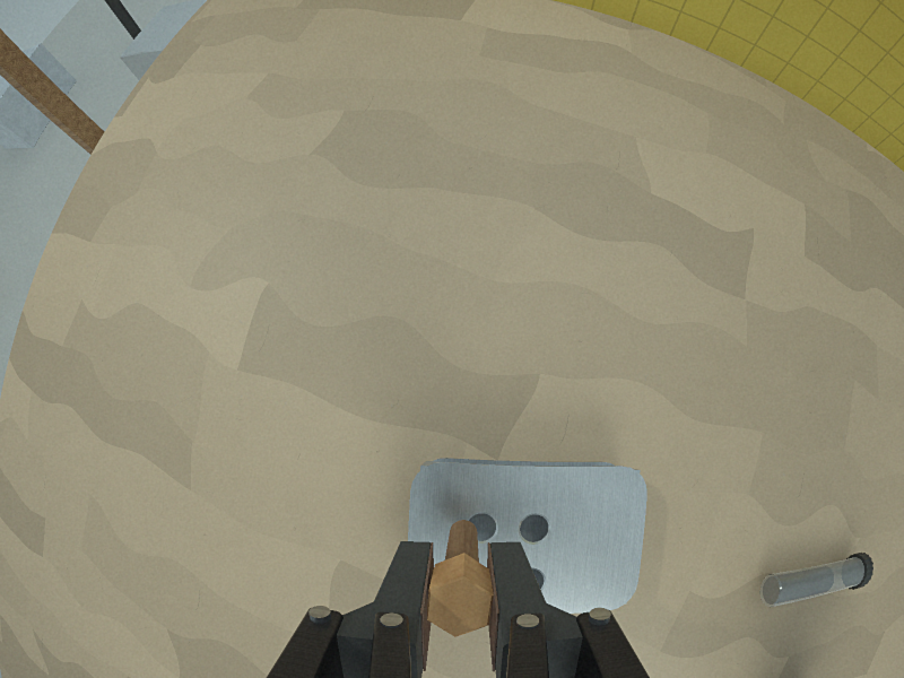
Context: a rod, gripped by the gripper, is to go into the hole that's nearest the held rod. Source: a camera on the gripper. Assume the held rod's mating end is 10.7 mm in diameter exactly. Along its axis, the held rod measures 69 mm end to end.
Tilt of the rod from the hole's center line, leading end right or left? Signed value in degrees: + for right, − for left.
0.4
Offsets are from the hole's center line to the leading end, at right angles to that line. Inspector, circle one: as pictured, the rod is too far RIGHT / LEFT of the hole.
Left
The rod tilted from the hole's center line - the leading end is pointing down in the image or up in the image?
Up
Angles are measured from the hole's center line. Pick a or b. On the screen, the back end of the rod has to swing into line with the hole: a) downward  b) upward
b
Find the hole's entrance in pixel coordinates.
(481,527)
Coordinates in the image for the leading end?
(463,531)
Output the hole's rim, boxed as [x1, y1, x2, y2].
[466, 513, 496, 541]
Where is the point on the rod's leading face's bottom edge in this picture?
(463,541)
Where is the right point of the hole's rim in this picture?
(496,527)
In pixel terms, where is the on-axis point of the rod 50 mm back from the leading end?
(460,579)
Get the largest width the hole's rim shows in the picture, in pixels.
30 px
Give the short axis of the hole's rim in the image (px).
28 px
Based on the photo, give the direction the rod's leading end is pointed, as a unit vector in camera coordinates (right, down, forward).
[0.04, 0.18, 0.98]
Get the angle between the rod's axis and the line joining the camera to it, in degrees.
16.4°
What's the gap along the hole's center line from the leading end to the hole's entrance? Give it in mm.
Can't tell exactly when looking along the axis: probably 0 to 19 mm. A look from the side would settle it.
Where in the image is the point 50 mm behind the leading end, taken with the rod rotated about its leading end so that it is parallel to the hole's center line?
(462,573)
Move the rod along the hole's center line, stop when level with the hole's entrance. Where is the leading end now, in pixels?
(463,527)
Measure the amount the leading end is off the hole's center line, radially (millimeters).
7.4 mm
